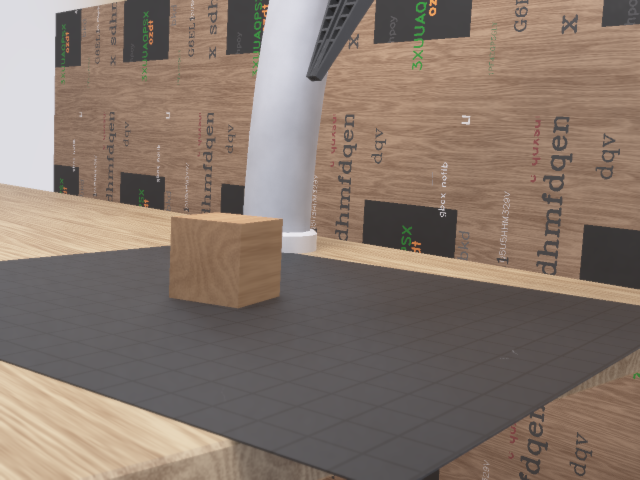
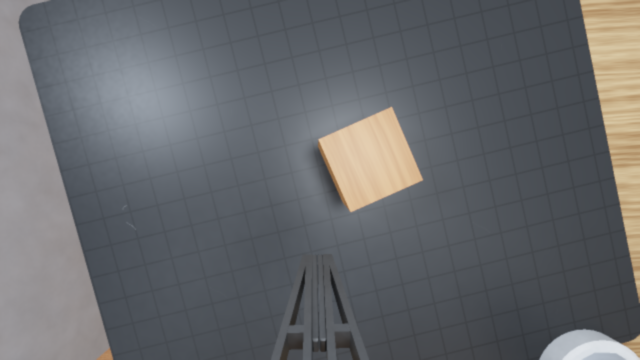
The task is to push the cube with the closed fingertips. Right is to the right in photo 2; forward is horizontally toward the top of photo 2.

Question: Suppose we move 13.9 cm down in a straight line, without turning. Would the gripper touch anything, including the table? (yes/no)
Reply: no
